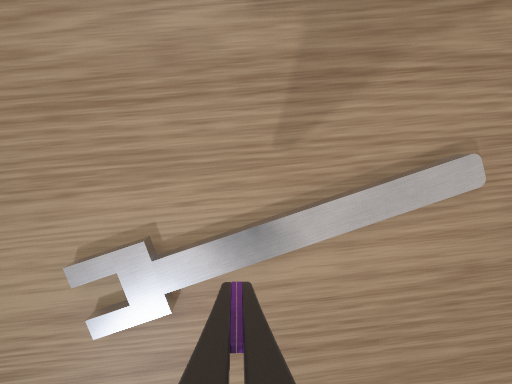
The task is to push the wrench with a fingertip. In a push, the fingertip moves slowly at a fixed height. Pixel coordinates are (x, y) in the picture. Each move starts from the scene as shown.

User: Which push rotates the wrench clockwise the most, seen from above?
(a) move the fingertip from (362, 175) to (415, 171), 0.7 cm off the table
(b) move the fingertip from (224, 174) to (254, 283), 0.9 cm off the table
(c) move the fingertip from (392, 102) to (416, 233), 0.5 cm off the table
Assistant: (c)

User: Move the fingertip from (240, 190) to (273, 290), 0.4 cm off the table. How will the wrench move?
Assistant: It slides, and turns counterclockwise by about 10° (seen from above).

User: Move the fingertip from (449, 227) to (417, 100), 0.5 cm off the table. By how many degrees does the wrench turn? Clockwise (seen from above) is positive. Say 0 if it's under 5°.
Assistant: -21

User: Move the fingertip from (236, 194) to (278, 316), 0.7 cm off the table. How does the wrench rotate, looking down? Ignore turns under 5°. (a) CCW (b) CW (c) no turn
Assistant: a

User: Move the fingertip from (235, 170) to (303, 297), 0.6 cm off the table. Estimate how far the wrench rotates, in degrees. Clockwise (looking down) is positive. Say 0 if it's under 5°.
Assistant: 18

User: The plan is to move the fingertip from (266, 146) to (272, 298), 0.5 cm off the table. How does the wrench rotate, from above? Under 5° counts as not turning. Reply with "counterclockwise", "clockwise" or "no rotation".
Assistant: clockwise

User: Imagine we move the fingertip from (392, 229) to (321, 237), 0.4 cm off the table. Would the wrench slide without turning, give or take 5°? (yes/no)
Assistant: yes

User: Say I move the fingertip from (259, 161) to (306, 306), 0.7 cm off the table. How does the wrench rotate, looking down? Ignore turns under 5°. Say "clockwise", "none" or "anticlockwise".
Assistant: clockwise

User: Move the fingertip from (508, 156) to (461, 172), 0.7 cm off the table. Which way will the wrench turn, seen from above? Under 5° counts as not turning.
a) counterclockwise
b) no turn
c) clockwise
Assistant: b

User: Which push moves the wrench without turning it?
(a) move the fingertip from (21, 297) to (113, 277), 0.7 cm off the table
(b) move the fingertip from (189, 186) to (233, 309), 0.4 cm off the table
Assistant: (a)

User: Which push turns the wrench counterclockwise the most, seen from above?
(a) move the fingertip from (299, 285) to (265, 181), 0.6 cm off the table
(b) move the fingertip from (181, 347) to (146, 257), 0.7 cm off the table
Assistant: (a)
